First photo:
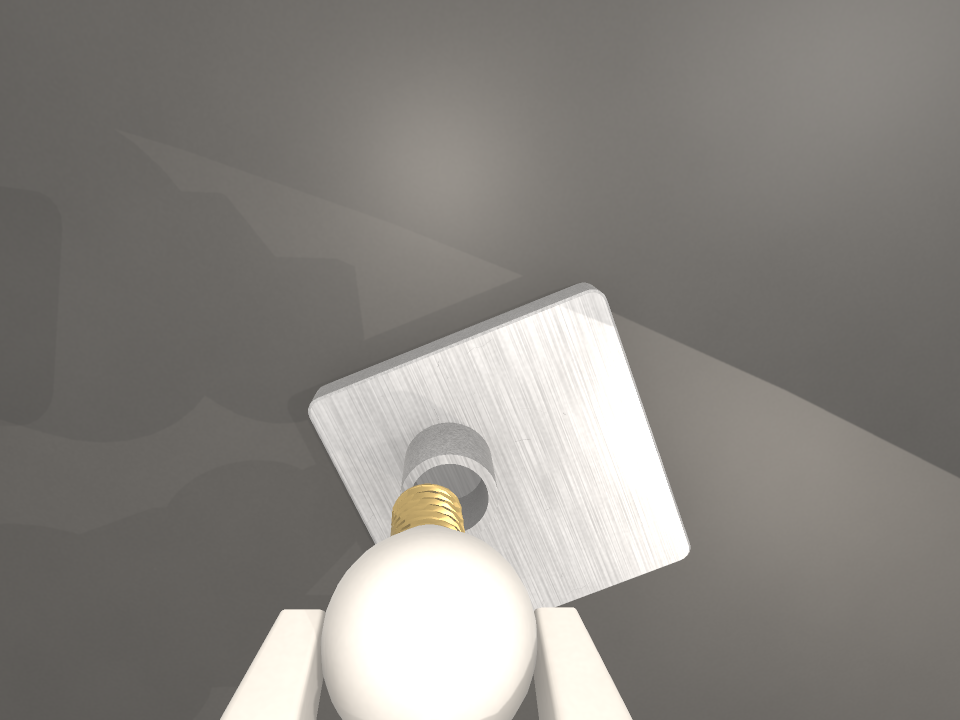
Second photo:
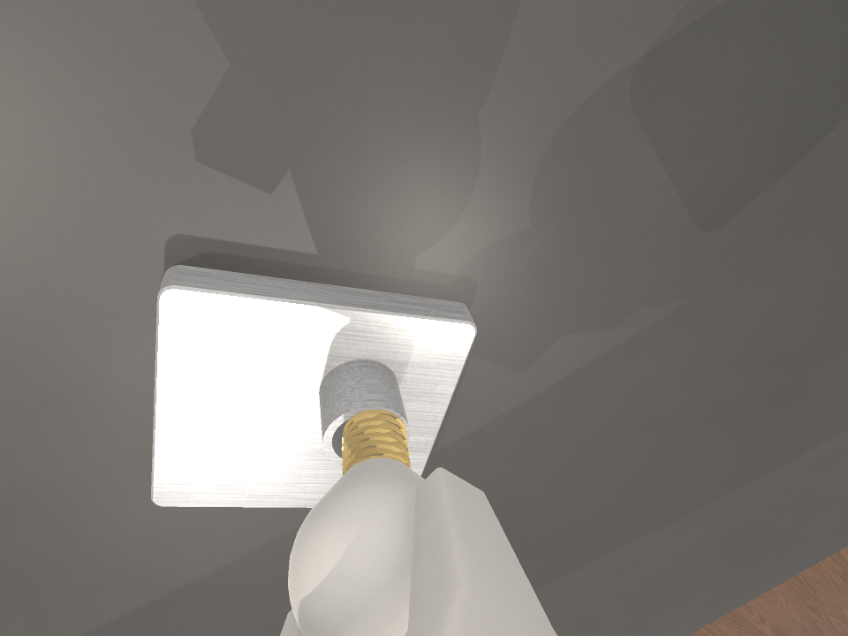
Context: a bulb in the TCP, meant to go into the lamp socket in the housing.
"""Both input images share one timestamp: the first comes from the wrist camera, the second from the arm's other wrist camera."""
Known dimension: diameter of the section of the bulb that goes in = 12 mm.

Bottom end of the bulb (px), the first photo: (427, 512)
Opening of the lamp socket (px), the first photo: (449, 499)
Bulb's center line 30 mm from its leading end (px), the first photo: (430, 651)
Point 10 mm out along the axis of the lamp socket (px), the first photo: (450, 531)
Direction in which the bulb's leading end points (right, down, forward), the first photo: [-0.09, -0.35, 0.93]
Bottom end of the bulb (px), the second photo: (374, 431)
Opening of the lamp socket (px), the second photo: (367, 439)
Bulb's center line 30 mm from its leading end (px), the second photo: (385, 583)
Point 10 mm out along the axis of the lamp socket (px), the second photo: (373, 480)
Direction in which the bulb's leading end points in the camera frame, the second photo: [-0.13, -0.55, 0.82]
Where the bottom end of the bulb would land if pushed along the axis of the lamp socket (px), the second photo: (372, 424)
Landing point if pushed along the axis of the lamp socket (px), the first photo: (427, 506)

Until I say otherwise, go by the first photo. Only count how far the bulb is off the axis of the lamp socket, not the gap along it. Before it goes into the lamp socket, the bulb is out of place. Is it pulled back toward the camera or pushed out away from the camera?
Pushed out

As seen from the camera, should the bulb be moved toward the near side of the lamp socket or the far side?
near

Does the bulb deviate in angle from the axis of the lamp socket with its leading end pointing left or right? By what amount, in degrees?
Left, 2°

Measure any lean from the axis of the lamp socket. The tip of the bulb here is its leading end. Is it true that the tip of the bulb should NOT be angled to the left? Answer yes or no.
yes

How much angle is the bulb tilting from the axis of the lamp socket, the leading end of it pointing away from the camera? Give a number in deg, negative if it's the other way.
-4

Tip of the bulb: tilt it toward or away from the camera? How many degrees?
Away, 4°
